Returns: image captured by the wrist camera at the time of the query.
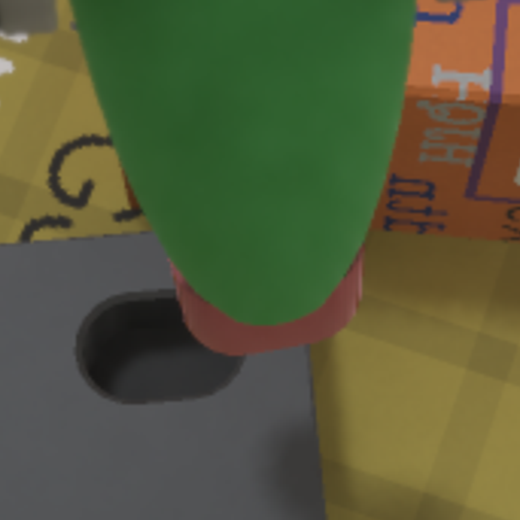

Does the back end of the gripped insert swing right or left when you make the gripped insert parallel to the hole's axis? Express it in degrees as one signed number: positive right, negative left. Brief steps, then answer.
Bottom at (271, 296)
30 mm back along its center line: (256, 119)
If it were straight, that would be at (268, 120)
The difference has a component of 12.1 px left
At about 16.78 px/mm, that's 12.1 / 16.78 = 0.7 mm
Its back end leans asin(0.7 / 30) = 1° that way, so its bottom points right
Answer: 1
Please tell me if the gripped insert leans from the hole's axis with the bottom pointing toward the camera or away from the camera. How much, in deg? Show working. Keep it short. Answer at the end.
If it were straight, the gripped insert would be seen about 20° from end-on
It's seen about 21° from end-on
Its back end leans 21 - 20 = 1° away from the camera, so its bottom points toward the camera
Answer: Toward, 1°
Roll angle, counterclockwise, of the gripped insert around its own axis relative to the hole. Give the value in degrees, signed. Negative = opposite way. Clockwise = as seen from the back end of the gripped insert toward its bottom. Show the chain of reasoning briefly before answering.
Across its bottom, its midline runs from (187, 312) to (354, 281)
Matched to the hole, that would run from (186, 304) to (355, 288)
So it's rolled about 5° counterclockwise
Answer: 5
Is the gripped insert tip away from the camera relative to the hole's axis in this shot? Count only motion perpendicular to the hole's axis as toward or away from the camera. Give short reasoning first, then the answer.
Bottom at (271, 296), hole at (161, 345)
Gap along the axis ≈ 21.8 mm
Pushed straight in, it lands at (272, 382)
Its miss has a component of 49.2 px toward the camera
Scale that way ≈ 10.59 px/mm
Offset = 49.2 / 10.59 = 4.6 mm
Answer: No
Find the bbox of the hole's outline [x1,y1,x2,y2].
[82, 293, 240, 397]
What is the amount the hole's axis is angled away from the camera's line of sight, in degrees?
19°
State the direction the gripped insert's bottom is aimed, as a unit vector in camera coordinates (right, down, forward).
[0.04, 0.25, 0.97]
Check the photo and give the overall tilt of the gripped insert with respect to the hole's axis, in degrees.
1°
